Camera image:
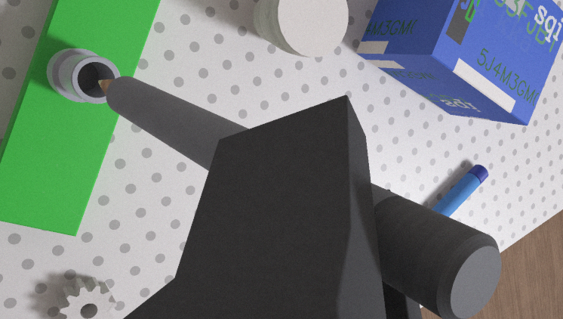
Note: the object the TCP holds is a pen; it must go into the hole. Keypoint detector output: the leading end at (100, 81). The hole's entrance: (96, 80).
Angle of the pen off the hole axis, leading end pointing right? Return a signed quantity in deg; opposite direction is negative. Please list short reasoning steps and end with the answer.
Leading end at (100, 81)
50 mm back along its center line: (162, 115)
If it were straight, that would be at (143, 94)
The difference has a component of 18.0 px right
At about 4.41 px/mm, that's 18.0 / 4.41 = 4.1 mm
Its rear end leans asin(4.1 / 50) = 5° that way, so its leading end points left
So: -5
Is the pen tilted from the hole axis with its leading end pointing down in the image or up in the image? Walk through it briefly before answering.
Leading end at (100, 81)
50 mm back along its center line: (162, 115)
If it were straight, that would be at (143, 94)
The difference has a component of 22.1 px down in the image
At about 4.41 px/mm, that's 22.1 / 4.41 = 5.0 mm
Its rear end leans asin(5.0 / 50) = 6° that way, so its leading end points up in the image
So: up
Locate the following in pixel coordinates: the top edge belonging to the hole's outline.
(94, 61)
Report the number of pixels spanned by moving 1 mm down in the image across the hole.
3.3
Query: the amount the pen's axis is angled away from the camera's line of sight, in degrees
18 degrees
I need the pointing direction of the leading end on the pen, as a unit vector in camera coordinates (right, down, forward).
[-0.60, -0.28, 0.75]
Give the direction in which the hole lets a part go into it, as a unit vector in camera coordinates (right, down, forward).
[-0.53, -0.19, 0.82]
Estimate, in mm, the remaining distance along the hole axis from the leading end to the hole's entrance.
Unclear from nearly end-on: probably 2 to 21 mm. A side view would settle it.
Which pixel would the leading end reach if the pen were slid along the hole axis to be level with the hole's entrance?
(95, 80)
